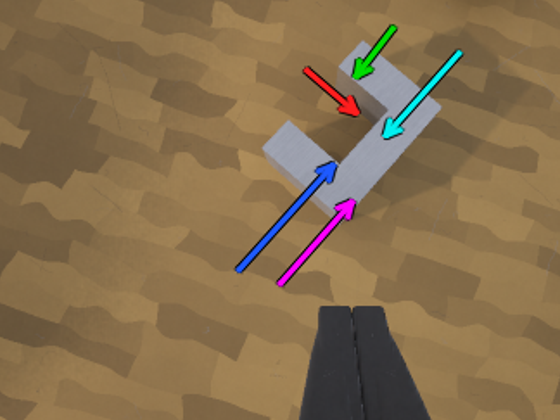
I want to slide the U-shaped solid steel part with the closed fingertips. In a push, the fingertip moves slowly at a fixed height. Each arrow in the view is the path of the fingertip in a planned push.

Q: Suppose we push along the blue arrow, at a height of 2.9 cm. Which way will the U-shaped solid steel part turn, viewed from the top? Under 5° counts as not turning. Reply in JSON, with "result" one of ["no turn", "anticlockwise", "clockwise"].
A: {"result": "no turn"}
